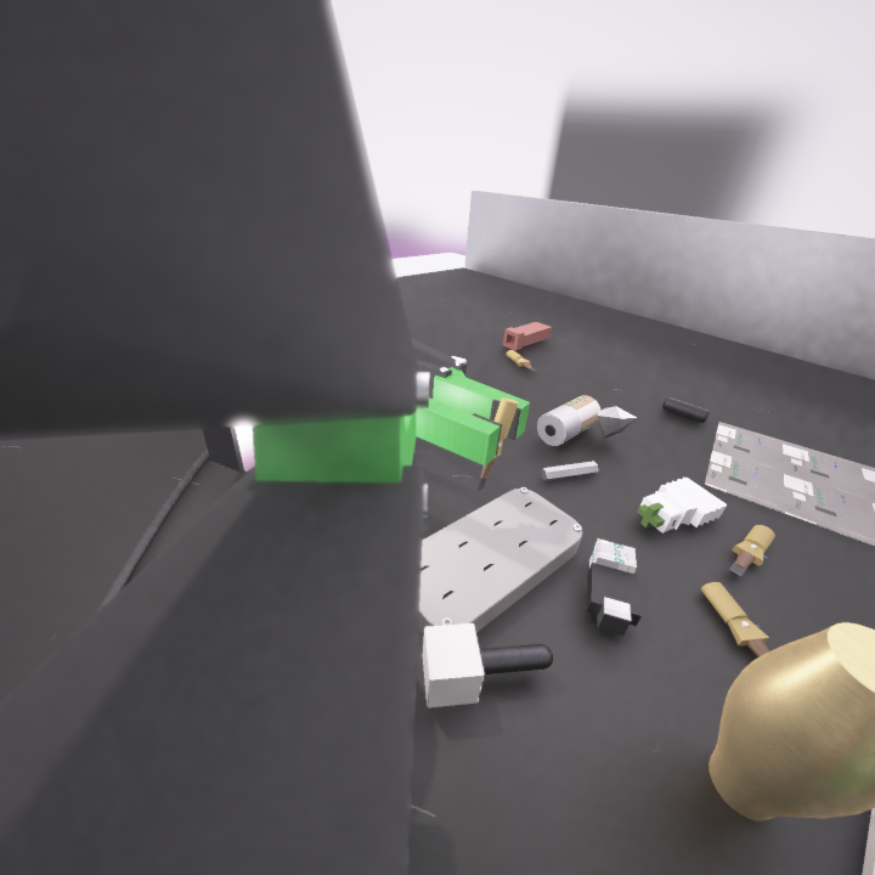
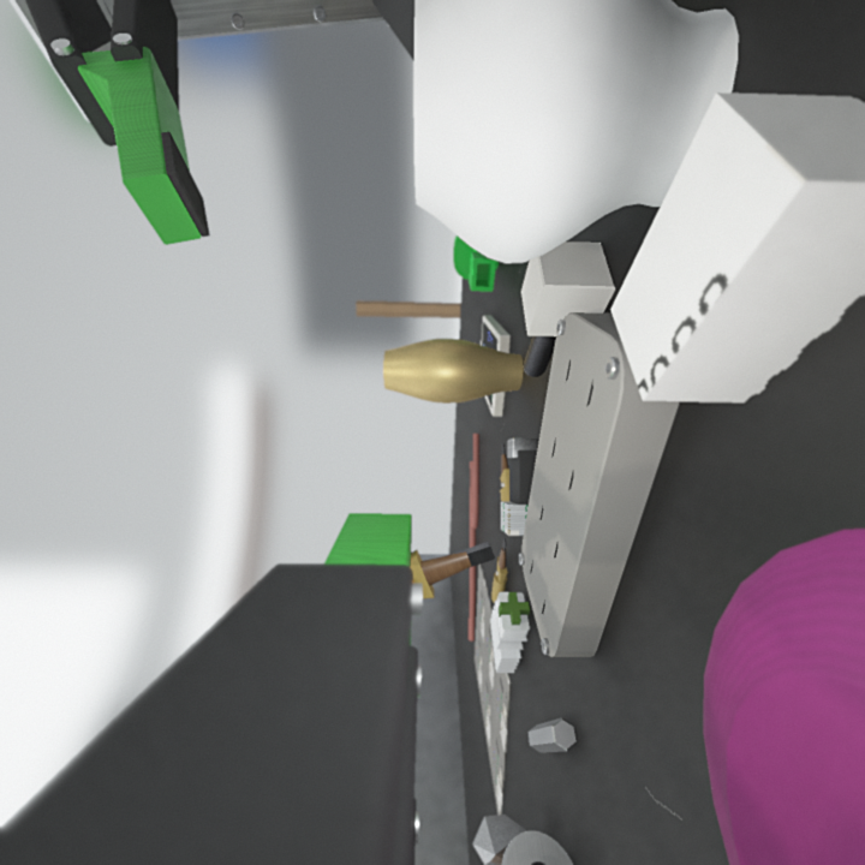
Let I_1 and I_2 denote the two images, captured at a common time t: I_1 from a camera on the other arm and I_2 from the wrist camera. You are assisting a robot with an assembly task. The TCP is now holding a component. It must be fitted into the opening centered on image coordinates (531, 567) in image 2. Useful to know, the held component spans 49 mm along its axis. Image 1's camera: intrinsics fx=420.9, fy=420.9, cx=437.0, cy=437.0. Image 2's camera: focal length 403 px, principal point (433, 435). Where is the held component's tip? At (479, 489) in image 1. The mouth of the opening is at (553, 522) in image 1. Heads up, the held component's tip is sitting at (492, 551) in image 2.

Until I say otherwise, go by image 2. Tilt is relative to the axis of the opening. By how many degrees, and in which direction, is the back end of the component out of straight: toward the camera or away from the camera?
12°, away from the camera
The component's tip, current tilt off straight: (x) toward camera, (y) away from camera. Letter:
x
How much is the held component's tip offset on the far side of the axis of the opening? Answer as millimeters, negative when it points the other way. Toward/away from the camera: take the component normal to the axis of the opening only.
-43.3
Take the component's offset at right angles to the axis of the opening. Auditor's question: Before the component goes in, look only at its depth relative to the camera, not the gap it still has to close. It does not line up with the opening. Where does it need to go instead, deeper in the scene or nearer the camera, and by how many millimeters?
Deeper in the scene, 43.3 mm
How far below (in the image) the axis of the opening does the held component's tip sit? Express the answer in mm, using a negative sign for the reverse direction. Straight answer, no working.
-5.0
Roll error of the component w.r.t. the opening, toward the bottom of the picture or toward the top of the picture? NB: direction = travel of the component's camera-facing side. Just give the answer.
up
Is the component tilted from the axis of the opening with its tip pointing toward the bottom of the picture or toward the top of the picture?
up
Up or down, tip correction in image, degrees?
Down 18°
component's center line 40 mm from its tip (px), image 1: (504, 418)
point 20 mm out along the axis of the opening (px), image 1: (561, 495)
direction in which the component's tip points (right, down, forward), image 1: [-0.28, 0.93, 0.26]
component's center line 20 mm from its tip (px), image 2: (425, 573)
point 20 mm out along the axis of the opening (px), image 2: (478, 567)
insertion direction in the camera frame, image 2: [1.00, 0.02, 0.02]
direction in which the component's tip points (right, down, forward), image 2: [0.94, -0.34, -0.08]
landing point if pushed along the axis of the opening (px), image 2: (570, 552)
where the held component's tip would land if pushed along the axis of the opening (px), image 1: (475, 519)
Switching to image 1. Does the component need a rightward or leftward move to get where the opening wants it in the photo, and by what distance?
Rightward, 41.5 mm
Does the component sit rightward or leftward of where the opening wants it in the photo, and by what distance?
Leftward, 41.5 mm
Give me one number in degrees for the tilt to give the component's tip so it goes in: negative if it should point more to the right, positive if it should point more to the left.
-7°
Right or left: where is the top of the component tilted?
right
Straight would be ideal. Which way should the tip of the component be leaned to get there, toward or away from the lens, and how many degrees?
Away from the lens, 20°
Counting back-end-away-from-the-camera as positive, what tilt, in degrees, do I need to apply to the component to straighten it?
-20 degrees
